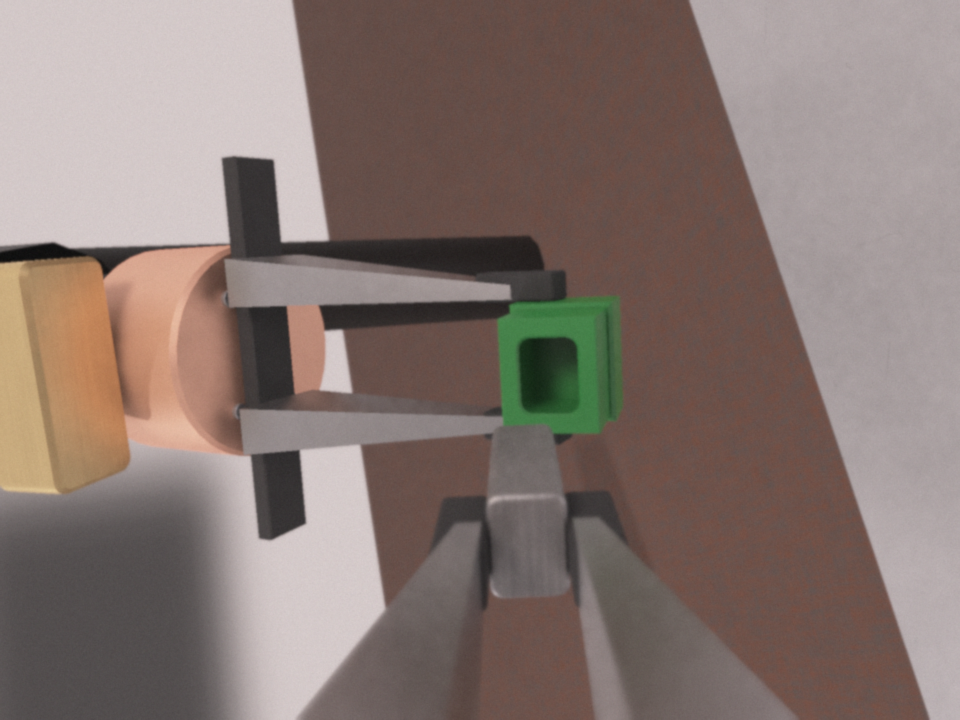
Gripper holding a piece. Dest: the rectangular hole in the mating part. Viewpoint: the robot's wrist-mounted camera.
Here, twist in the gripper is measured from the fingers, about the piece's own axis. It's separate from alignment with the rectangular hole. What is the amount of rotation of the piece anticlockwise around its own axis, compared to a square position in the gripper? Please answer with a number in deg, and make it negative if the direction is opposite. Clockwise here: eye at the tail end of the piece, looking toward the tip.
0

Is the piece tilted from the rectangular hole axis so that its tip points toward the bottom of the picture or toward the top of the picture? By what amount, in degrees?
up, 1°

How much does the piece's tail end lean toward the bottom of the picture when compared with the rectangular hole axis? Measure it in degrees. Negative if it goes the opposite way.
1

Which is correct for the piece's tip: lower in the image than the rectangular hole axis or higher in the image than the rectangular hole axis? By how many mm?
lower, 11.7 mm

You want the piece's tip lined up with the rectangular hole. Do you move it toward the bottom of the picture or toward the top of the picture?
up

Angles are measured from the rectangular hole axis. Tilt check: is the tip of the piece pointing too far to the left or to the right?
left

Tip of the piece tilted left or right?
Left

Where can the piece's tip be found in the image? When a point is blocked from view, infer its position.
(524,463)

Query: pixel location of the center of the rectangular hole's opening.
(548,376)

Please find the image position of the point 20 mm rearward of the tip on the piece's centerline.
(525,499)

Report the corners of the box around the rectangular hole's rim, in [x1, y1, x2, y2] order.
[517, 337, 579, 414]

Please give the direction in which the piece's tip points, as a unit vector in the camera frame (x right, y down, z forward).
[0.03, -0.17, 0.98]

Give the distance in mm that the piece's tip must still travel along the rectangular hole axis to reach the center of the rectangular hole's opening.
Can't tell exactly from nearly end-on: probably 11 to 30 mm. A side view would settle it.

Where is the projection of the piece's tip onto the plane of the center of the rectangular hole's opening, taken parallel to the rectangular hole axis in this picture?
(550,429)
